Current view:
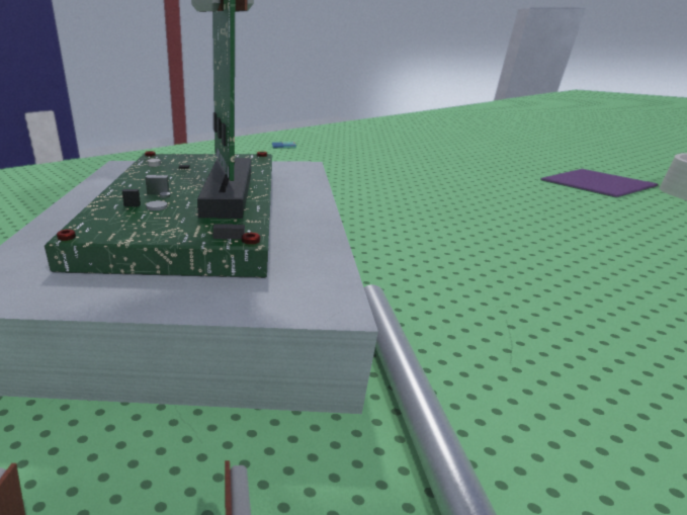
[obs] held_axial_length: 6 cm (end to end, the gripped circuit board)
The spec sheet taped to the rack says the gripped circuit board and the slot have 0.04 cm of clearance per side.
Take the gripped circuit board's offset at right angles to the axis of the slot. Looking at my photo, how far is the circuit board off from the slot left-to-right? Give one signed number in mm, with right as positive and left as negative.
-1.7 mm
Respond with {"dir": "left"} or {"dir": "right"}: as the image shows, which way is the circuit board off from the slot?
{"dir": "left"}
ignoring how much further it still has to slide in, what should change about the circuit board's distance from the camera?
make it closer
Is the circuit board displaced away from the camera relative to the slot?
Yes
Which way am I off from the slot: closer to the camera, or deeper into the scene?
Deeper into the scene.
